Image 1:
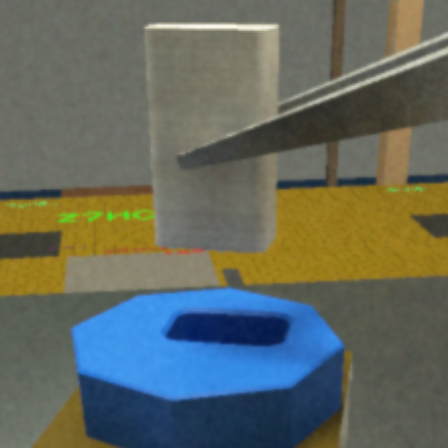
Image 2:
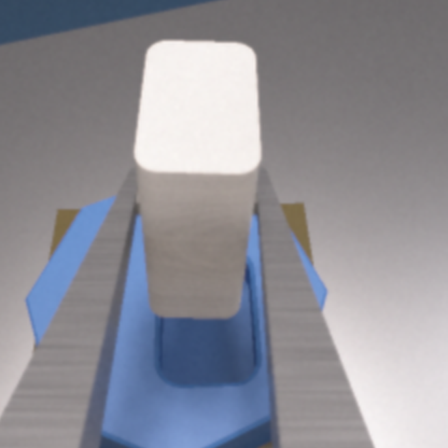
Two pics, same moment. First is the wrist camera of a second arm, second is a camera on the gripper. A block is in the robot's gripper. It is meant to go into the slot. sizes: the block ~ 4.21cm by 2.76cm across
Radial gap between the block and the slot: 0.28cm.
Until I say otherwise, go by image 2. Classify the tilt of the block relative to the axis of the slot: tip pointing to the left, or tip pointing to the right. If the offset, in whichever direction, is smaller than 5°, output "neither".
neither
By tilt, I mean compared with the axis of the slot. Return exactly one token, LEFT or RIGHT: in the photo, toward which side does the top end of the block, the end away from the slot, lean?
RIGHT
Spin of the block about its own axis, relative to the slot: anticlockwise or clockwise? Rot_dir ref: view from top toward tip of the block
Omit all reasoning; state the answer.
Clockwise
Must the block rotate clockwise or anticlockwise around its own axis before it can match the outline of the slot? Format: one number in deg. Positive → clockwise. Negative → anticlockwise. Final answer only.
-2
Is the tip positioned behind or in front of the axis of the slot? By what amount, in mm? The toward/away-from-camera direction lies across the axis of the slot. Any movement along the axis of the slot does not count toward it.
3 mm behind
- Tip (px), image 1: (216, 240)
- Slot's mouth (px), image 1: (228, 325)
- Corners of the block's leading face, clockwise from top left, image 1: (152, 246), (173, 228), (277, 234), (264, 253)
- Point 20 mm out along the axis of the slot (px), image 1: (227, 277)
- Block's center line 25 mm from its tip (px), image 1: (215, 171)
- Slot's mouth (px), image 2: (206, 312)
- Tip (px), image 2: (196, 253)
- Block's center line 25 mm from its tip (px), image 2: (197, 209)
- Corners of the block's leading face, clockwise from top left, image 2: (157, 197), (238, 199), (240, 319), (147, 316)
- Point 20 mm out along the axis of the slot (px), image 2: (206, 285)
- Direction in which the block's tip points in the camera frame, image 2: [-0.03, 0.70, 0.72]
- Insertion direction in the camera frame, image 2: [0.00, 0.70, 0.72]
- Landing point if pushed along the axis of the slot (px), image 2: (198, 304)
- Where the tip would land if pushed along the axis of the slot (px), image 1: (219, 328)
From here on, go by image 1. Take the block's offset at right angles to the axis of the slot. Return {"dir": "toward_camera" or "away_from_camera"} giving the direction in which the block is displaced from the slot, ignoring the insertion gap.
{"dir": "toward_camera"}
